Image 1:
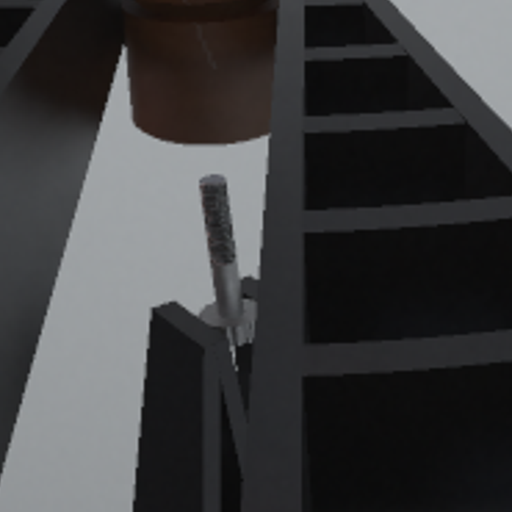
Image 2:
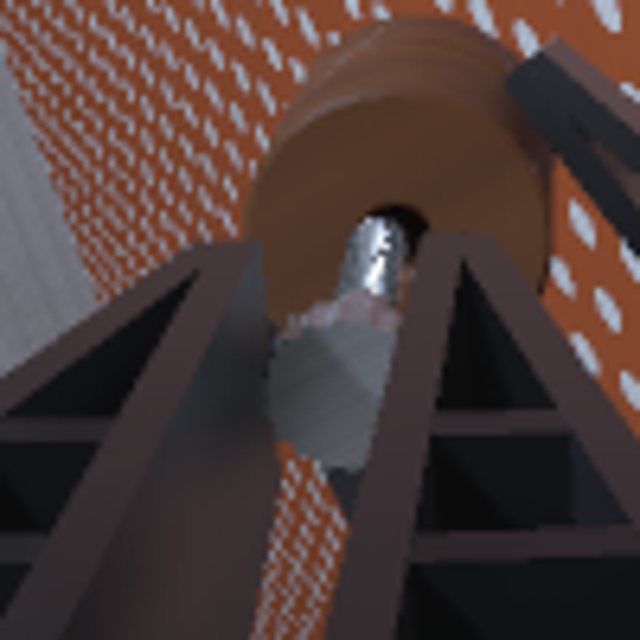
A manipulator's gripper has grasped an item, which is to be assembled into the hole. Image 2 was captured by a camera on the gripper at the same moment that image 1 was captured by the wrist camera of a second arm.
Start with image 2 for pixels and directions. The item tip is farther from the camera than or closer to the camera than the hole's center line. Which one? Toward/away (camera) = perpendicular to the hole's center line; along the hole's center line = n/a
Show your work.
Image 2: tip at (378, 245), hole at (396, 240)
Image 1: tip at (212, 179), hole at (214, 115)
Let g be the gap along the axis, d the offset away from image 2's camera, and s the offset to the right in image 2
s ≈ -0.8 mm
In image 2 it looks 0.4 mm out along the axis: 0.28 g + 0.96 d + 0.01 s = 0.4
In image 1 it looks 7.0 mm out along the axis: 0.93 g + 0.26 d + 0.27 s = 7.0
Solving: g = 8.3 mm, d = -2.0 mm
Answer: closer
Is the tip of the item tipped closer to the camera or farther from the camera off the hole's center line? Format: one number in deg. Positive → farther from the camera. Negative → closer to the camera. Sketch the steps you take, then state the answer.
Tip at (378, 245)
10 mm back along its center line: (363, 317)
If it were straight, that would be at (363, 303)
The difference has a component of 14.4 px farther from the camera
At about 20.31 px/mm, that's 14.4 / 20.31 = 0.7 mm
Its back end leans asin(0.7 / 10) = 4° that way, so its tip points closer to the camera
Answer: -4
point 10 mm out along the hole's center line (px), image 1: (221, 200)
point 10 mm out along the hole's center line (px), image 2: (383, 294)
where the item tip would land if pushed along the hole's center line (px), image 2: (390, 203)
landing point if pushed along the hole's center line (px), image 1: (206, 109)
